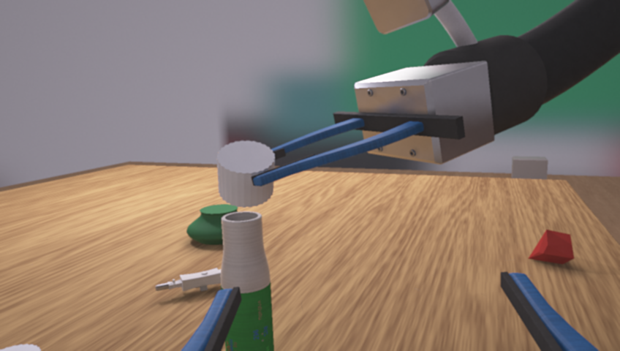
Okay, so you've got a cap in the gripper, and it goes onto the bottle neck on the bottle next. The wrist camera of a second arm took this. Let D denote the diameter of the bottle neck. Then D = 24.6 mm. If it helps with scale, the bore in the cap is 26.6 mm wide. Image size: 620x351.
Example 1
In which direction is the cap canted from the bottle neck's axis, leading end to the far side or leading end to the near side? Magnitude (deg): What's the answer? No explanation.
27° to the far side
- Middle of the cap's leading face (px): (246, 189)
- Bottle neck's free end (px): (241, 216)
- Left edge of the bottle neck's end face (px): (222, 217)
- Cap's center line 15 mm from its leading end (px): (246, 169)

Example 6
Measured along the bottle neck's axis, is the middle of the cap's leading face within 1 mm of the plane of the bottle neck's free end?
No
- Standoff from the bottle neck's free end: 17.9 mm
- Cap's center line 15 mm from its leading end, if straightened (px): (244, 164)
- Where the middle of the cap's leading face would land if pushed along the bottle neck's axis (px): (248, 218)
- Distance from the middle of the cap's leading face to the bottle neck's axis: 7.5 mm
